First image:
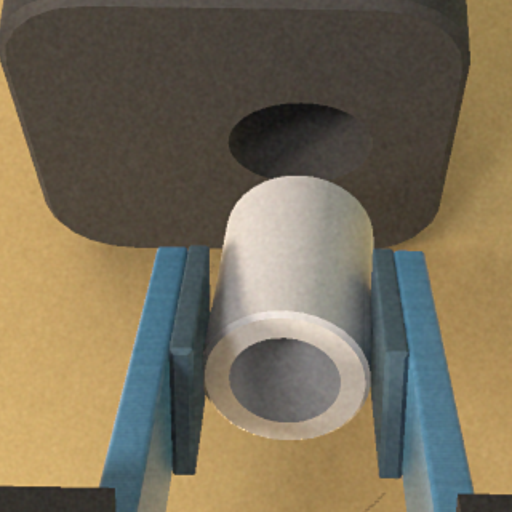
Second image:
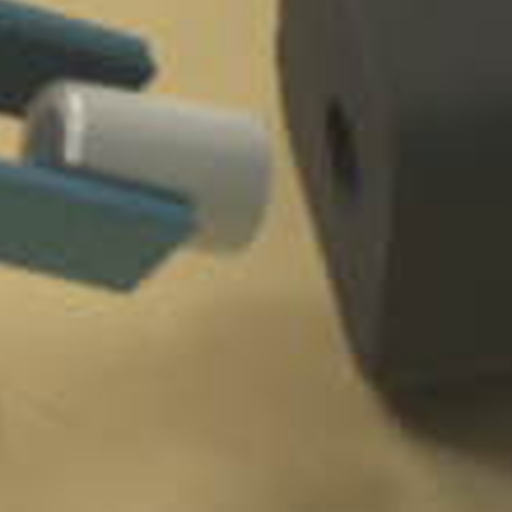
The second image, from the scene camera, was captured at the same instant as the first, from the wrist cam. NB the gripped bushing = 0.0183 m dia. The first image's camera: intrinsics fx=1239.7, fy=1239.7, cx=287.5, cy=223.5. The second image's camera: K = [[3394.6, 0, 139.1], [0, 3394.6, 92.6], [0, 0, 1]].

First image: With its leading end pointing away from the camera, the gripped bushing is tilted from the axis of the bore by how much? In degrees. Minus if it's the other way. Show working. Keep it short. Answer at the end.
If it were straight, the gripped bushing would be seen about 61° from end-on
It's seen about 35° from end-on
Its back end leans 61 - 35 = 26° towards the camera, so its leading end points away from the camera
Final answer: 26

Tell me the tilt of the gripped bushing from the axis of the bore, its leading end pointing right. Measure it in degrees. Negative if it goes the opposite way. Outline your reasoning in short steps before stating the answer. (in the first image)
Leading end at [299, 237]
20 mm back along its center line: [289, 340]
If it were straight, that would be at [297, 387]
The difference has a component of 9.2 px left
At about 8.77 px/mm, that's 9.2 / 8.77 = 1.0 mm
Its back end leans asin(1.0 / 20) = 3° that way, so its leading end points right
Final answer: 3

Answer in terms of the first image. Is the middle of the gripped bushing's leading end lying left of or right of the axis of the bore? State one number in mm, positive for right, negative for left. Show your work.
Leading end at [299, 237], bore at [300, 144]
Gap along the axis ≈ 13.9 mm
Pushed straight in, it lands at [300, 144]
Its miss has a component of 0.7 px right
Scale that way ≈ 7.67 px/mm
Offset = 0.7 / 7.67 = 0.1 mm
Final answer: 0.1

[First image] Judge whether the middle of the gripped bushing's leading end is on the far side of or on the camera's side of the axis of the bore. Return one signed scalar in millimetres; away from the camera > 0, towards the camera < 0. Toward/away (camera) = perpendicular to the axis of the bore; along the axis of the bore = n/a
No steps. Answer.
0.0
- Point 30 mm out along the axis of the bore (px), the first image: [297, 356]
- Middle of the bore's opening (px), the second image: [344, 168]
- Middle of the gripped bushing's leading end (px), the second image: [237, 186]
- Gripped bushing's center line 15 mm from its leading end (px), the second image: [130, 168]
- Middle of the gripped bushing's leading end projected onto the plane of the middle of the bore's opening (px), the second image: [344, 168]
